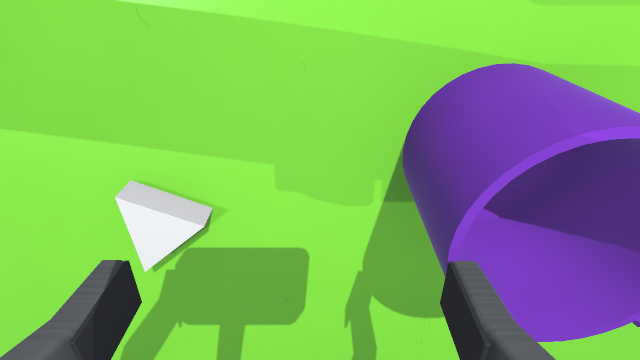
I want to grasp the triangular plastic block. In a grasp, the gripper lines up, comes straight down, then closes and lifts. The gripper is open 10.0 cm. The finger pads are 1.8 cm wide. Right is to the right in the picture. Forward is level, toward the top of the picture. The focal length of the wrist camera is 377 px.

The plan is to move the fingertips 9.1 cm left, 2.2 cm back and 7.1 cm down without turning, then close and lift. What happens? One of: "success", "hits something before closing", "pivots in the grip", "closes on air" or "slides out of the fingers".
success

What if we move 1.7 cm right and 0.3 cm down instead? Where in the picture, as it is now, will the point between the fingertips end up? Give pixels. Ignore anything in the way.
(340, 276)

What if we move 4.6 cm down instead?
(297, 205)
